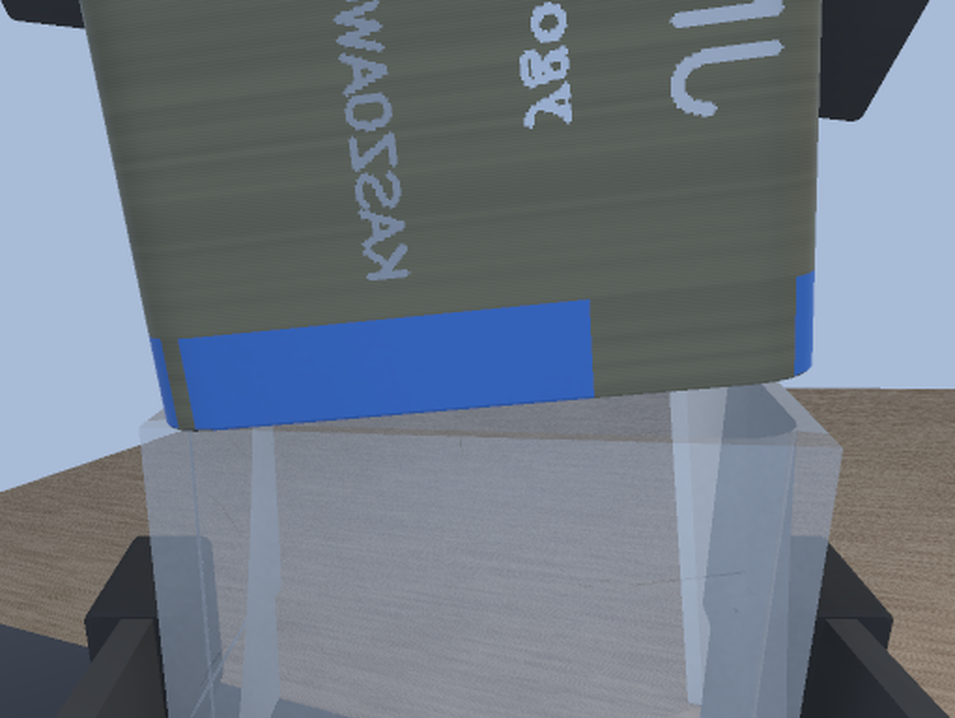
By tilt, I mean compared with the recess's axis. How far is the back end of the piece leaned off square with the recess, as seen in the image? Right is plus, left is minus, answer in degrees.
-7°
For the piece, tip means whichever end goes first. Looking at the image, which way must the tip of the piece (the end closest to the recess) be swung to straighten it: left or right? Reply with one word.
left
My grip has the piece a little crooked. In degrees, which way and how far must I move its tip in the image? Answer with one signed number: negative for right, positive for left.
7°
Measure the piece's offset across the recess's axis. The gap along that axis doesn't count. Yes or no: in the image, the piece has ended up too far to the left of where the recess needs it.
Yes
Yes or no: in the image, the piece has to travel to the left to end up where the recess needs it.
No
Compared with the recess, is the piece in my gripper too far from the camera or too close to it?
It's too close to the camera.
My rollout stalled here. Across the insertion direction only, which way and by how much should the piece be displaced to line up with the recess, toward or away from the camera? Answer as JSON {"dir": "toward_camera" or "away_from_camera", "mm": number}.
{"dir": "away_from_camera", "mm": 8.3}
